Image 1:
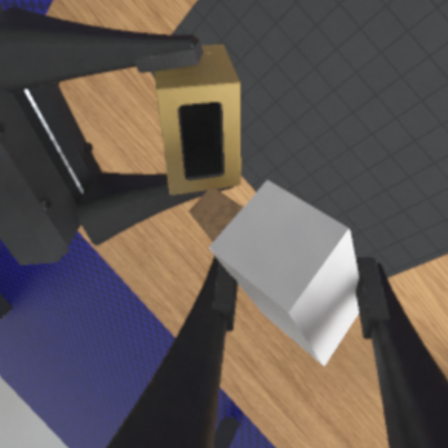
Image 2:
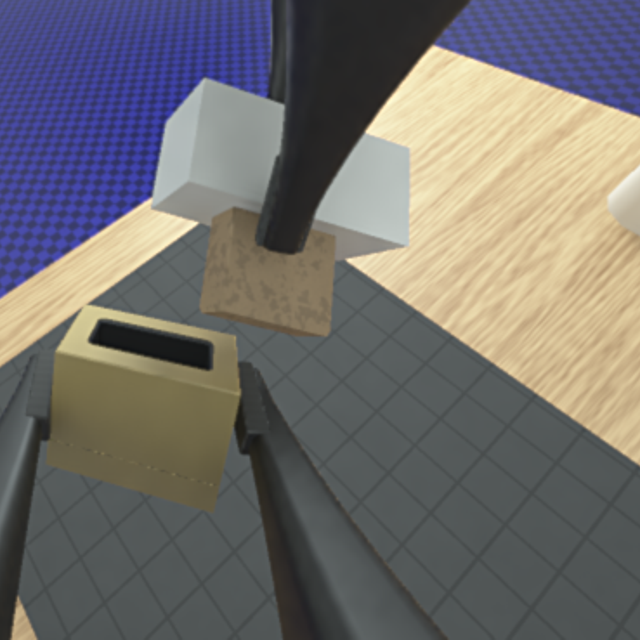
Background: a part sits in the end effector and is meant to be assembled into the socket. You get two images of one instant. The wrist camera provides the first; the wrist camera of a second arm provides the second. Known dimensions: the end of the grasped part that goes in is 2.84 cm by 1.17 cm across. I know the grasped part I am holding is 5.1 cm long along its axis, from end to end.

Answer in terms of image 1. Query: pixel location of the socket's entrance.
(202, 143)
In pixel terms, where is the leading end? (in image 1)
(213, 218)
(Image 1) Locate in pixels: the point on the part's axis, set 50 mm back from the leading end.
(330, 304)
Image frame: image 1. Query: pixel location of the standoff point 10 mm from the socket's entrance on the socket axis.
(206, 160)
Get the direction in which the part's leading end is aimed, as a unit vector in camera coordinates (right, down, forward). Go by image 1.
[-0.73, -0.38, 0.57]
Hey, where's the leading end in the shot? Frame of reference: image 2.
(262, 324)
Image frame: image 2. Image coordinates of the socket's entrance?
(151, 342)
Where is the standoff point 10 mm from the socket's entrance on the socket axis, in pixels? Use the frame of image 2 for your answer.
(156, 307)
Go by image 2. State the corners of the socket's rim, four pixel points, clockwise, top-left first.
(101, 318), (210, 342), (209, 369), (89, 342)
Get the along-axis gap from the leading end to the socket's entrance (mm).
10 mm
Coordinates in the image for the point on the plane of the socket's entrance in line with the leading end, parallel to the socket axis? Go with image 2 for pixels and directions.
(253, 362)
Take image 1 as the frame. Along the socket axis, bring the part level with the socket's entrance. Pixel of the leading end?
(209, 198)
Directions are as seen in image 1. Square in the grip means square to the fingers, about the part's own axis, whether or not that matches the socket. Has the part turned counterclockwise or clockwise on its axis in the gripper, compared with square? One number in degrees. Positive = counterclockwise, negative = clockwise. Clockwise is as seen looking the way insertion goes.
24
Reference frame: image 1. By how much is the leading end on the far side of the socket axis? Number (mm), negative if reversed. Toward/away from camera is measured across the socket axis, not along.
25
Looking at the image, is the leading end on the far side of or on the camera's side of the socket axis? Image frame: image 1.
far side
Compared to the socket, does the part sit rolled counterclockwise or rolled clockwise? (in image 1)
counterclockwise
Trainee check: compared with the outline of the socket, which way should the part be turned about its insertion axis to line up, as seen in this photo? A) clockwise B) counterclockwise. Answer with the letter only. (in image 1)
A
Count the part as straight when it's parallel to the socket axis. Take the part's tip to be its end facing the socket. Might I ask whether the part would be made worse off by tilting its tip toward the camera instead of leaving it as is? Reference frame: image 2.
Yes
